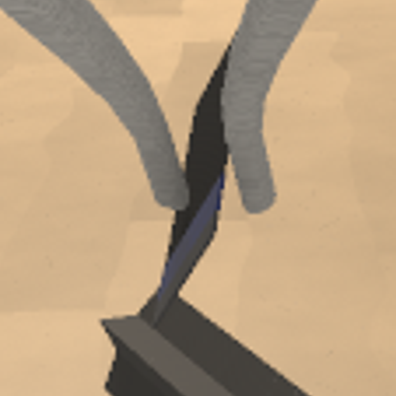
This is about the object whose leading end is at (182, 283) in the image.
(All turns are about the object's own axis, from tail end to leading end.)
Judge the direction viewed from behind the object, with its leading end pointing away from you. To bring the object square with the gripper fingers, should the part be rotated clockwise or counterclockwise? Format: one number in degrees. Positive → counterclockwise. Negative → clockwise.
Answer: -27

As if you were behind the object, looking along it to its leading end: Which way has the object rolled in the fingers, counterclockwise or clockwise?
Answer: Counterclockwise

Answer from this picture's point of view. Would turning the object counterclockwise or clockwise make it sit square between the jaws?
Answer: Counterclockwise
